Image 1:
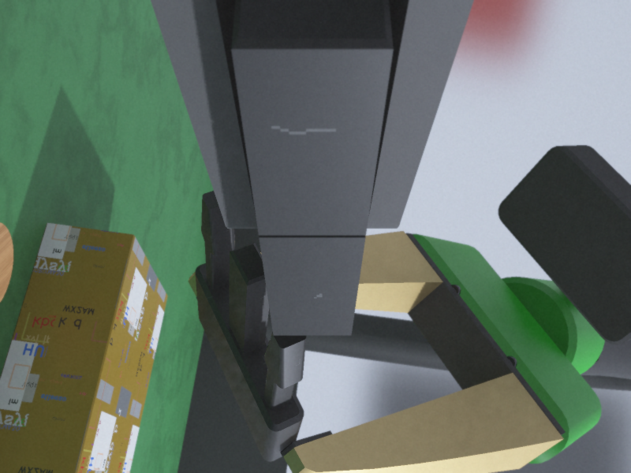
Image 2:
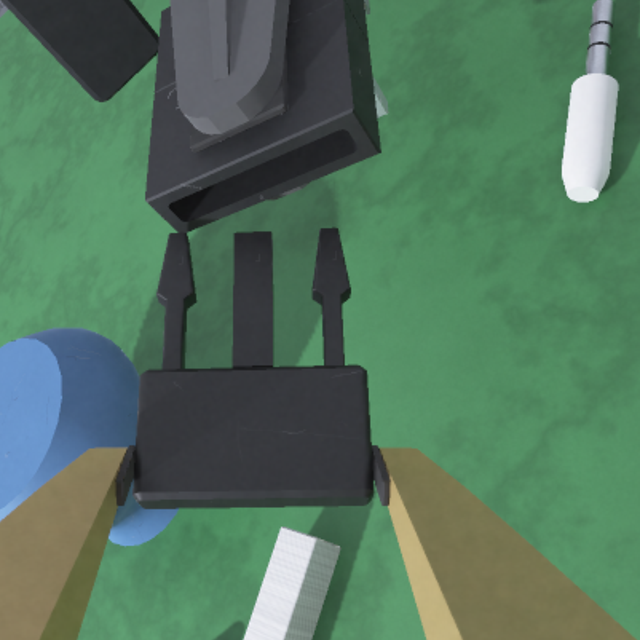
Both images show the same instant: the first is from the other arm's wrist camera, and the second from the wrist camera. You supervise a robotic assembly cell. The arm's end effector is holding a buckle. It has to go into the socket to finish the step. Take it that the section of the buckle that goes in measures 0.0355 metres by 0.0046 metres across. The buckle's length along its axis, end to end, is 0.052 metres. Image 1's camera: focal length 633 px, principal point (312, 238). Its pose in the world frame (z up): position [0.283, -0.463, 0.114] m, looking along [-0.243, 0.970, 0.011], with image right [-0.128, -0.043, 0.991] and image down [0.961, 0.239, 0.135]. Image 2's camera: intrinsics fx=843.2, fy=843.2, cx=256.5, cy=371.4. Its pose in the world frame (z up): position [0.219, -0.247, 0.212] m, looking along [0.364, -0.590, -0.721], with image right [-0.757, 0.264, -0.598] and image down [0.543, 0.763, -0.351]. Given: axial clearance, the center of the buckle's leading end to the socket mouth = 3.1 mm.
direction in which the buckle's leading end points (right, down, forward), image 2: [0.00, -0.91, 0.41]
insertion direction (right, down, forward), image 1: [0.00, -0.50, -0.87]

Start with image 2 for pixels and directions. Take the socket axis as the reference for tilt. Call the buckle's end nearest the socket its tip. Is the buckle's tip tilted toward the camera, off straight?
Yes.
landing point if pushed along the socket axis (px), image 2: (253, 224)

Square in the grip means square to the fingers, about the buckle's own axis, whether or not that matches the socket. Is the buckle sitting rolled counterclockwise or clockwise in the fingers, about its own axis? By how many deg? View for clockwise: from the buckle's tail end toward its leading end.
3° counterclockwise
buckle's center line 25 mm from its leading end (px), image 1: (247, 328)
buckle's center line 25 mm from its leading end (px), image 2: (253, 356)
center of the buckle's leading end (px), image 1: (251, 261)

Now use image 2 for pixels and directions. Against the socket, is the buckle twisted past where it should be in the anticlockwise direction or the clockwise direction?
clockwise

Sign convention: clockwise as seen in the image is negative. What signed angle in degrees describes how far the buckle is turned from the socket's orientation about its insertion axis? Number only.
-27
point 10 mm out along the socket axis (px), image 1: (312, 244)
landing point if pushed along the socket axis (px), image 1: (249, 252)
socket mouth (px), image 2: (259, 178)

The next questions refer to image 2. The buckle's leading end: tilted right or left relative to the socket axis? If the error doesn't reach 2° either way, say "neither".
neither
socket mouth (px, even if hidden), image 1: (312, 215)
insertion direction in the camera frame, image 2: [0.00, -0.85, 0.52]
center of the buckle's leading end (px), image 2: (253, 237)
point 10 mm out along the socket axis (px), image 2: (259, 221)

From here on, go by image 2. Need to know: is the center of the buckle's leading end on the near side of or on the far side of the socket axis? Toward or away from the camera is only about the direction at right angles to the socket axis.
far side

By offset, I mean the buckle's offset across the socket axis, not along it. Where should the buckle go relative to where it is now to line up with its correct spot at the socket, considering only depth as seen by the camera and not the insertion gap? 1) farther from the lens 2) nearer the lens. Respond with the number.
2
